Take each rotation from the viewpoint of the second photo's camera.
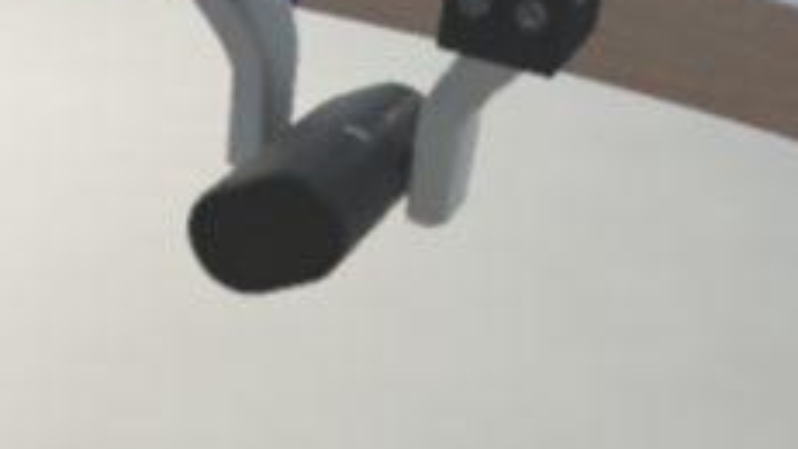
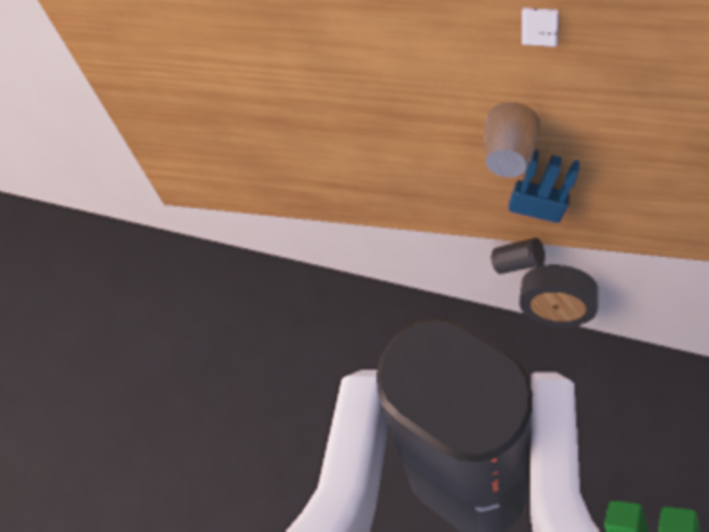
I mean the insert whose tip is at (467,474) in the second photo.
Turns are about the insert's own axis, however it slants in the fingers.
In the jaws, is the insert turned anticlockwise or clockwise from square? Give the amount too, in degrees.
clockwise, 31 degrees

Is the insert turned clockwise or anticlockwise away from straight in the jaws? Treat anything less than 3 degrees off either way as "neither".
clockwise
